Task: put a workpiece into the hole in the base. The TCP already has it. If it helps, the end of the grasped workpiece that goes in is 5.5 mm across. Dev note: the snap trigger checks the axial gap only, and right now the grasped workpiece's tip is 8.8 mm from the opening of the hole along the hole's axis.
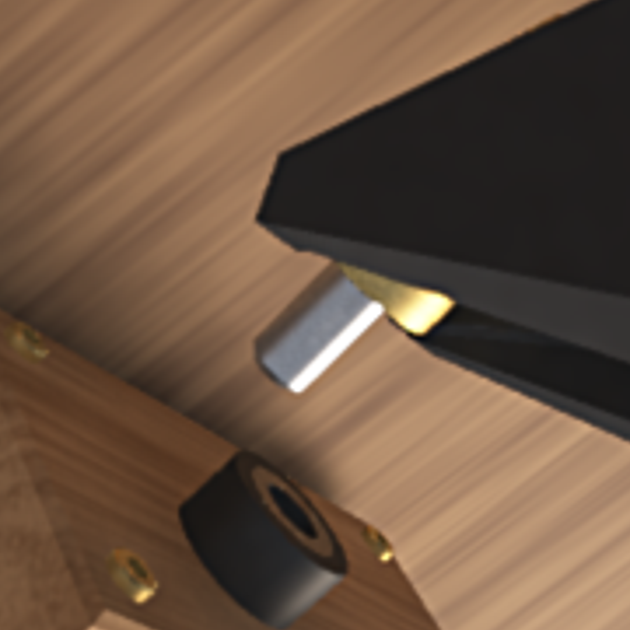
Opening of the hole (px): [292, 511]
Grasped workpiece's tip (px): [271, 370]
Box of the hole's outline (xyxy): [267, 484, 317, 539]
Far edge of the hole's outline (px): [298, 504]
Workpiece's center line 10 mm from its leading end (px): [359, 283]
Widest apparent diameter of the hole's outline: 72 px
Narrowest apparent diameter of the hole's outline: 19 px
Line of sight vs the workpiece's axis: 73 deg
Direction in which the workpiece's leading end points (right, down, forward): [-0.66, 0.71, 0.26]
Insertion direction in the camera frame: [-0.69, 0.69, 0.19]
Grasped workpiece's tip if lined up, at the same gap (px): [368, 442]
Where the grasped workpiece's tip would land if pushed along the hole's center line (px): [192, 444]
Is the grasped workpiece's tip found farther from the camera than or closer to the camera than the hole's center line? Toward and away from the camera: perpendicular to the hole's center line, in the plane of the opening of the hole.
Closer
